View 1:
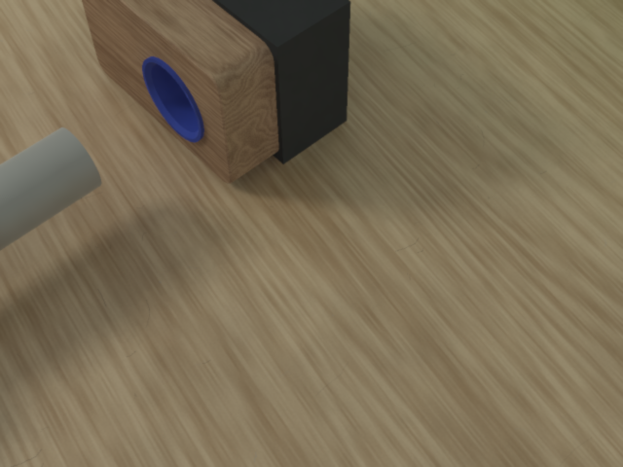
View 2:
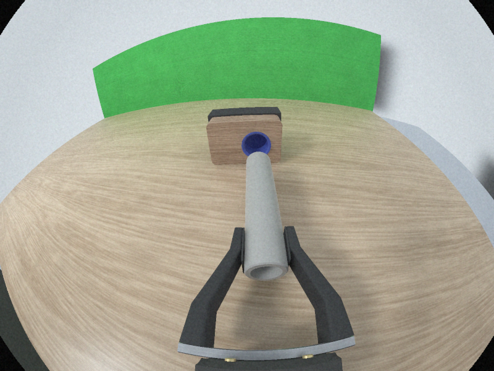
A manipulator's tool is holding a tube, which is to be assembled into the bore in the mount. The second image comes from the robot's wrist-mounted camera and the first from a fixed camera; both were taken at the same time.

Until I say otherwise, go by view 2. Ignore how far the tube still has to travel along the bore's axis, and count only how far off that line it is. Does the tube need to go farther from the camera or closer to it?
Farther from the camera, by 1.1 mm.
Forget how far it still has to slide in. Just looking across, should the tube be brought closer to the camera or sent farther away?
farther away
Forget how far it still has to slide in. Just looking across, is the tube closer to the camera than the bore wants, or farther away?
closer
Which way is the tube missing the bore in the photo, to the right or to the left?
It's missing it to the right.
